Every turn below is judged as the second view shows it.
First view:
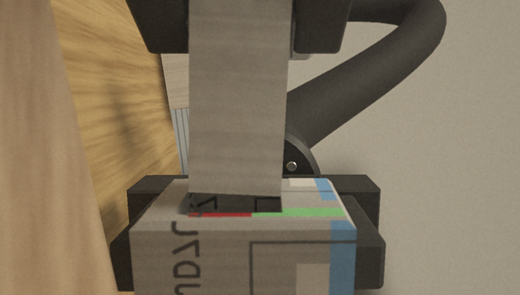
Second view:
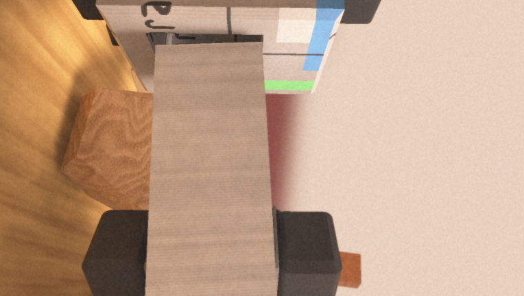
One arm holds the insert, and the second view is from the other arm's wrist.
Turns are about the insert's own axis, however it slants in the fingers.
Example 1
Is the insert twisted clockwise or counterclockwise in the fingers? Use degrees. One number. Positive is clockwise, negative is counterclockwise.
0
